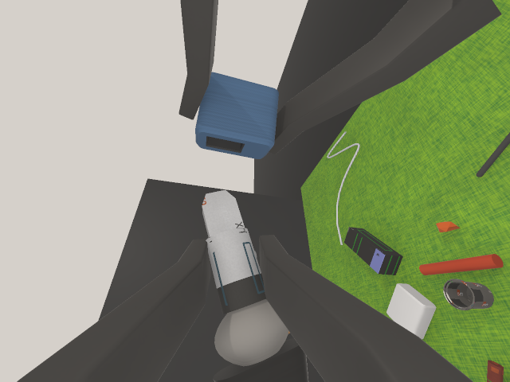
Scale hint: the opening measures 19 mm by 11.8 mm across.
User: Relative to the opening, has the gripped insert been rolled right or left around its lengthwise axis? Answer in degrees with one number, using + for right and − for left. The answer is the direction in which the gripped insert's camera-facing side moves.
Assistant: -1.7

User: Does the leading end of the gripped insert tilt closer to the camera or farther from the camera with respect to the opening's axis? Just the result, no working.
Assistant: Farther

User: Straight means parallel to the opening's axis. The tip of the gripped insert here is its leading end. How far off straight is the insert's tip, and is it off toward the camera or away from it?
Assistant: 15.2°, away from the camera

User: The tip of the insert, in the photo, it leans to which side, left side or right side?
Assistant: left

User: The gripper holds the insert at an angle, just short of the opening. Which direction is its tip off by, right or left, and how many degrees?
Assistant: Left, 21.5 degrees

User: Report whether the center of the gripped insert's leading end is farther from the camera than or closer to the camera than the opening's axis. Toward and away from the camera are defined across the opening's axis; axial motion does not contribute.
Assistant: Farther

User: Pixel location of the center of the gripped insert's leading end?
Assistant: (215, 194)

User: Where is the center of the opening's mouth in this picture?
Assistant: (224, 145)

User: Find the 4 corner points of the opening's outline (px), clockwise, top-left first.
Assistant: (208, 137), (243, 144), (239, 152), (207, 146)

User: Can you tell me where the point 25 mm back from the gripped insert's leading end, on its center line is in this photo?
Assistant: (227, 237)

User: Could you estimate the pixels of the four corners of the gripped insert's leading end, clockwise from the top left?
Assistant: (205, 193), (225, 189), (224, 194), (206, 198)

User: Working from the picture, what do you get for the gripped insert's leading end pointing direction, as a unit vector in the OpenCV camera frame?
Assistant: [-0.31, -0.87, 0.39]

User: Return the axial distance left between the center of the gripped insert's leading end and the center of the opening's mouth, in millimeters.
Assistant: 27

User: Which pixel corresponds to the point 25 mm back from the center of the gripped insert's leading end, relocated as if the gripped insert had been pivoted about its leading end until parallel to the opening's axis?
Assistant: (208, 240)

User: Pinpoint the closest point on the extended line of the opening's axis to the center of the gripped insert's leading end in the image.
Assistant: (217, 192)
